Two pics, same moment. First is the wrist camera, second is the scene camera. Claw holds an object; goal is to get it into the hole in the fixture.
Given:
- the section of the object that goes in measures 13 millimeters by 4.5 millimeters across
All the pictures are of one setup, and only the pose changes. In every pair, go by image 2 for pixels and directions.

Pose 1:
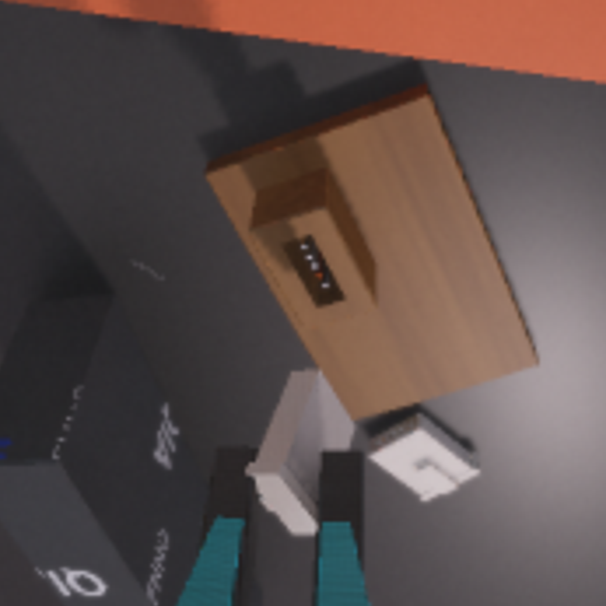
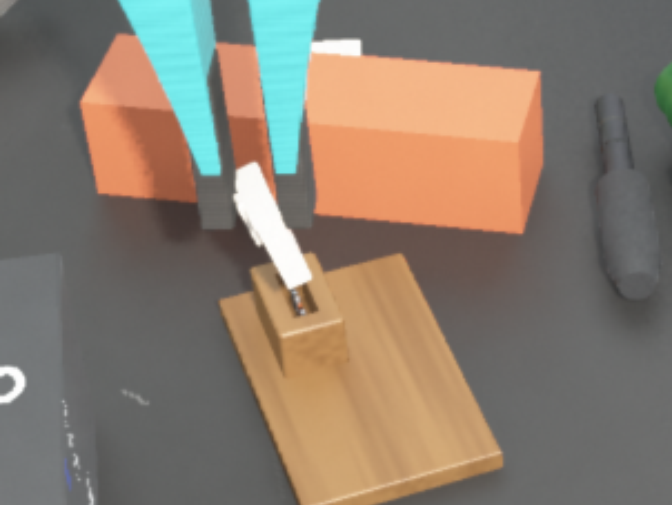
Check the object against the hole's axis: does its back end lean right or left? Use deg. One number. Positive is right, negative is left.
-15

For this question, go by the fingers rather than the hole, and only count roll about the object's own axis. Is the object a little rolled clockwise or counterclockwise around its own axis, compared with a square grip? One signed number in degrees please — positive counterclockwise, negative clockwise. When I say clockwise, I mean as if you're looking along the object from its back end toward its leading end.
22

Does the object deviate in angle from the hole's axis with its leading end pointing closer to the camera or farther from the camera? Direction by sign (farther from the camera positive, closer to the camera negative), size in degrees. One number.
4

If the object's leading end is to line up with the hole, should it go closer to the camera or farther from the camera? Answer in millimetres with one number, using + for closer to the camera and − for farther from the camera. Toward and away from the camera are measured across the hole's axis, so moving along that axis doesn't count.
-10.6
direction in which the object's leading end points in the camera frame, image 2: [0.22, 0.66, 0.72]

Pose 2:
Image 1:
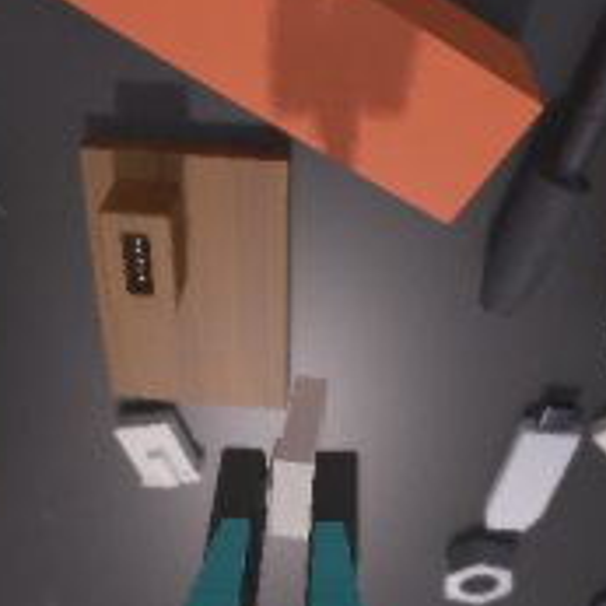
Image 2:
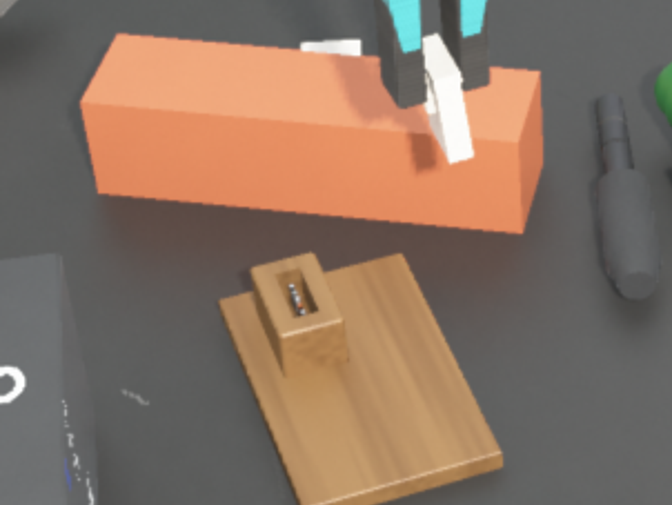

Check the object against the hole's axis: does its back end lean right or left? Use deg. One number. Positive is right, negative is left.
-5

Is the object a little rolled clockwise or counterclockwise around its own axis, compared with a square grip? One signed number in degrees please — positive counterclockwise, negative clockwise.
-5

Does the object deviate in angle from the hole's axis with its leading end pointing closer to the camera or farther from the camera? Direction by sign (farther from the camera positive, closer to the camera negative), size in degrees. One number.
-3

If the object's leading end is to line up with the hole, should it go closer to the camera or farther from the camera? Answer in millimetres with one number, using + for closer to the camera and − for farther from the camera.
4.5
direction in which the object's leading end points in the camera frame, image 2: [0.09, 0.78, 0.62]
